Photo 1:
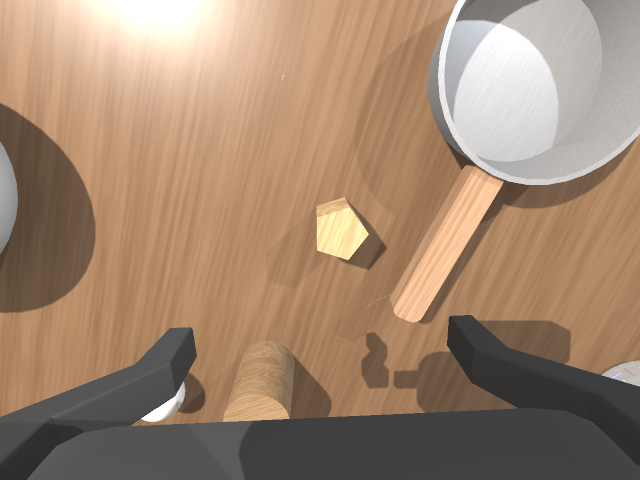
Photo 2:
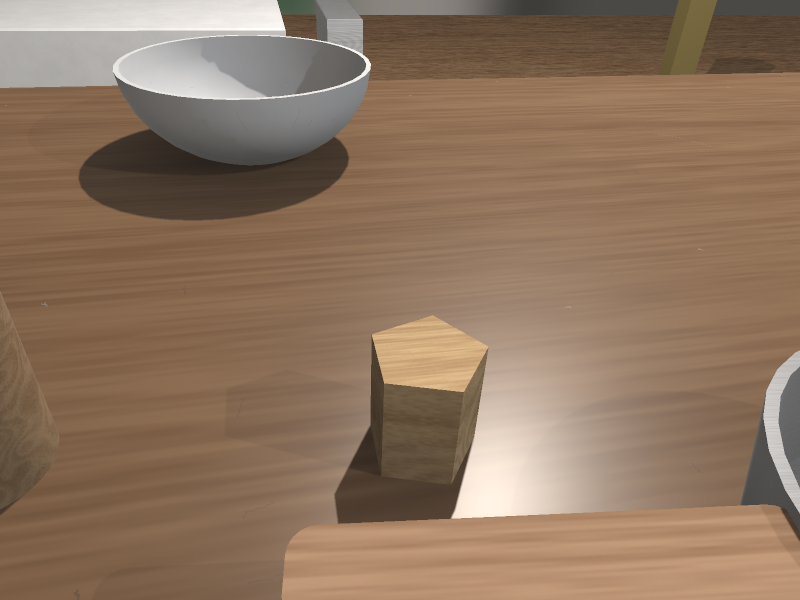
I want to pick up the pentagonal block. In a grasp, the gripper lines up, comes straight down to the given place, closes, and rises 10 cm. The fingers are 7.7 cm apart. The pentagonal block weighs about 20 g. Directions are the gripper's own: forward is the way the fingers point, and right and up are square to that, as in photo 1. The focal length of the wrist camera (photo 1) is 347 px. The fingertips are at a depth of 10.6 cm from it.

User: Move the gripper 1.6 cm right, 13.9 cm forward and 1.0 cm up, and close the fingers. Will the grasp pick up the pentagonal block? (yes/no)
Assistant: yes

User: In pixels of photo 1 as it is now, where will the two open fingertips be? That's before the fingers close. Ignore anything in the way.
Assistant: (282, 213) and (395, 208)

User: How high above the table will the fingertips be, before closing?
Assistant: 2.5 cm
